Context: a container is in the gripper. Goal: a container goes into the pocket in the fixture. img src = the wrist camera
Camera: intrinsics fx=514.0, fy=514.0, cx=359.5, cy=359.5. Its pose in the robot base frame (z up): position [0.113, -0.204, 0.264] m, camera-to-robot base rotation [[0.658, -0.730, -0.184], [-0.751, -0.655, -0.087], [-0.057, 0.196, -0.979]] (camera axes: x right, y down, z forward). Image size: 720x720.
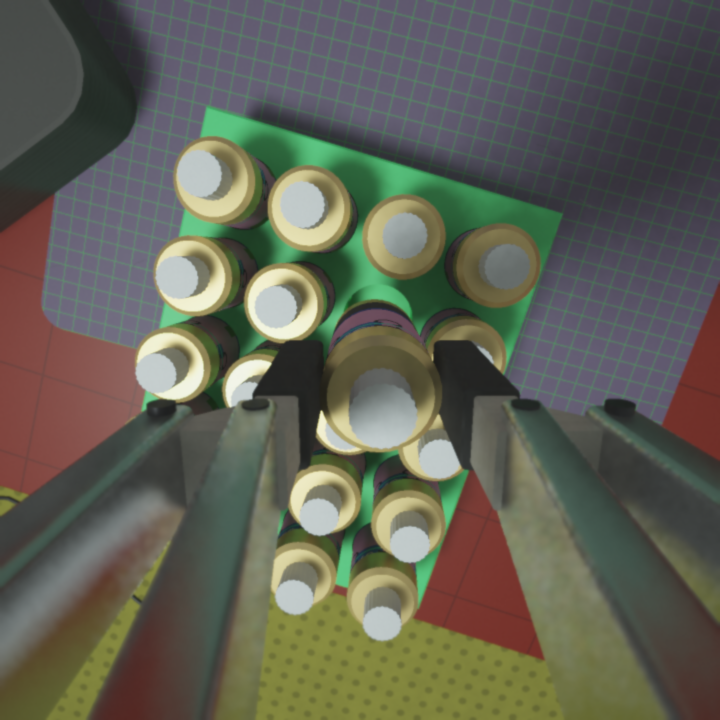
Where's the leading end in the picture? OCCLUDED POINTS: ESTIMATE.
[374, 339]

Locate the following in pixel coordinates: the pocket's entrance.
[377, 319]

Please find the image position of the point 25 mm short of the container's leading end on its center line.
[376, 357]

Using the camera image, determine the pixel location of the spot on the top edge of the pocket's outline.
[377, 284]

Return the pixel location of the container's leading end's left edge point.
[338, 339]

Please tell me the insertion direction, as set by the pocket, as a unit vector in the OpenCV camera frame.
[0.06, -0.20, 0.98]

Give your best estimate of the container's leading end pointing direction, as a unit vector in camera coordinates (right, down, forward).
[0.00, -0.25, 0.97]

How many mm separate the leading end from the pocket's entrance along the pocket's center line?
Hard to tell when looking along the axis: probably 32 to 56 mm. A side view would settle it.

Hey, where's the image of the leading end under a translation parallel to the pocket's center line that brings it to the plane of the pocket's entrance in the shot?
[377, 323]

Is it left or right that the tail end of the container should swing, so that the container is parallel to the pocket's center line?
Left

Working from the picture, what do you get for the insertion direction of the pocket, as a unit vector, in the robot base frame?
[0.00, 0.00, -1.00]

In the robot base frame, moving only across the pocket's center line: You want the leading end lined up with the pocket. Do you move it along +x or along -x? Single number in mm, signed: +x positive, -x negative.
1.4

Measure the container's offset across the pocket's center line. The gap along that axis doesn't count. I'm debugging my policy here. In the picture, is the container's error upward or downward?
Downward

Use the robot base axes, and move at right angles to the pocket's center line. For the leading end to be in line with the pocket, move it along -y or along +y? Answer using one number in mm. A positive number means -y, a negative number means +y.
-1.2

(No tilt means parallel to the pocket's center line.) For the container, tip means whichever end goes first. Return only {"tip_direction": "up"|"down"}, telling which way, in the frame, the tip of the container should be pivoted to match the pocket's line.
{"tip_direction": "down"}

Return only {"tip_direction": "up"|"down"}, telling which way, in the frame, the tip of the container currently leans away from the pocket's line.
{"tip_direction": "up"}

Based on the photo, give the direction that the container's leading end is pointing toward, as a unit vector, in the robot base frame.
[0.01, 0.08, -1.00]

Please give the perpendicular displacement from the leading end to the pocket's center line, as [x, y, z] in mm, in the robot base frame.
[1.4, 1.2, 0.0]
